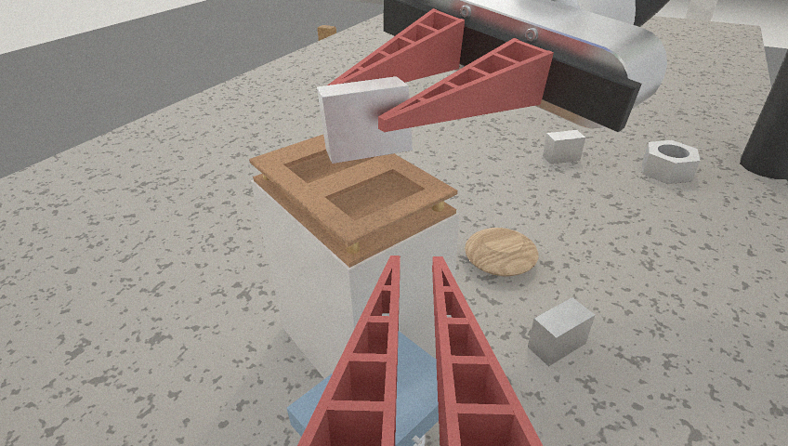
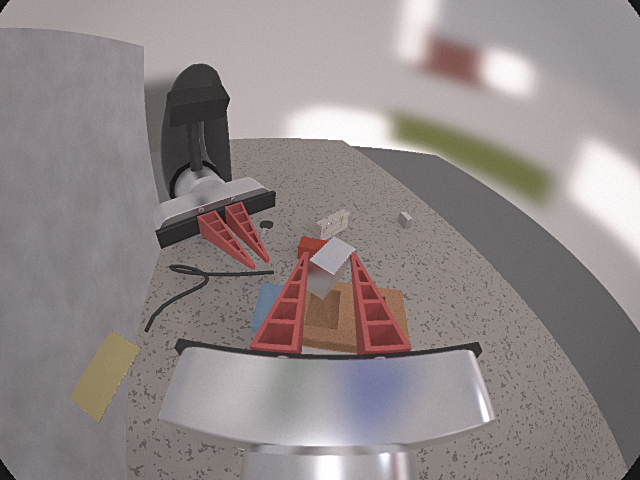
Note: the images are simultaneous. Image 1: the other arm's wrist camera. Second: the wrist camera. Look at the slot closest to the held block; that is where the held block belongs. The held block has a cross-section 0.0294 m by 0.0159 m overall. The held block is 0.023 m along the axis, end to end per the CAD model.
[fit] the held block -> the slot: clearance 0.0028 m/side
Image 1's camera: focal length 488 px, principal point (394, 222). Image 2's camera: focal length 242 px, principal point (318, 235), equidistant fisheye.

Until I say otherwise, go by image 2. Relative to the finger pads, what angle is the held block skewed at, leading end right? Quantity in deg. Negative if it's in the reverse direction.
-14
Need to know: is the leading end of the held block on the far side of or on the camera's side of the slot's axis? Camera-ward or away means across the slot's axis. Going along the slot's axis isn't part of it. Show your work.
Image 2: leading end at (323, 279), slot at (323, 306)
Image 1: leading end at (368, 150), slot at (375, 192)
Let g be the gap along the axis, d the offset away from image 2's camera, and s the offset to the right in image 2
s ≈ -3.3 mm
In image 2 it looks 17.2 mm out along the axis: 0.62 g + 0.78 d + 0.01 s = 17.2
In image 1 it looks 15.8 mm out along the axis: 0.84 g - 0.3 d + 0.45 s = 15.8
Solving: g = 22.2 mm, d = 4.5 mm
Answer: far side
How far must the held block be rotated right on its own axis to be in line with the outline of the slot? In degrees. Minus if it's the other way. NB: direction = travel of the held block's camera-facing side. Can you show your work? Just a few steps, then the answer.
Across its leading end, its midline runs from (313, 273) to (334, 286)
Matched to the slot, that would run from (312, 276) to (335, 282)
So it's rolled about 24° left
Answer: 24
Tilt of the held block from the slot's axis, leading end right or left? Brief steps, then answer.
Leading end at (323, 279)
20 mm back along its center line: (332, 257)
If it were straight, that would be at (327, 256)
The difference has a component of 4.7 px right
At about 1.69 px/mm, that's 4.7 / 1.69 = 2.8 mm
Its rear end leans asin(2.8 / 20) = 8° that way, so its leading end points left
Answer: left
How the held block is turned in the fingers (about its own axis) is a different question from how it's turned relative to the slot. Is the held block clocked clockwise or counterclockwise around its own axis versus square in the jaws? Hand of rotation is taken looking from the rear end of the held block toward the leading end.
clockwise
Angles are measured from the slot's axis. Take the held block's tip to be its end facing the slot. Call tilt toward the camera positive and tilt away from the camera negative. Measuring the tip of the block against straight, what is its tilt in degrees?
-2°
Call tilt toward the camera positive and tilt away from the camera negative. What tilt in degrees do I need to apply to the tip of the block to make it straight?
+2°
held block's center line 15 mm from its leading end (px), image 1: (364, 110)
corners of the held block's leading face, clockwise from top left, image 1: (326, 149), (401, 137), (412, 150), (331, 164)
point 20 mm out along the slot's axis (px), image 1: (373, 148)
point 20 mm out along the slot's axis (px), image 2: (327, 287)
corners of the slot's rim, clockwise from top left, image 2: (312, 286), (340, 290), (337, 329), (304, 324)
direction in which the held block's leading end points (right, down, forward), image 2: [-0.23, 0.76, 0.60]
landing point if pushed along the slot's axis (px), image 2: (320, 301)
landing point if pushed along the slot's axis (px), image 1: (370, 200)
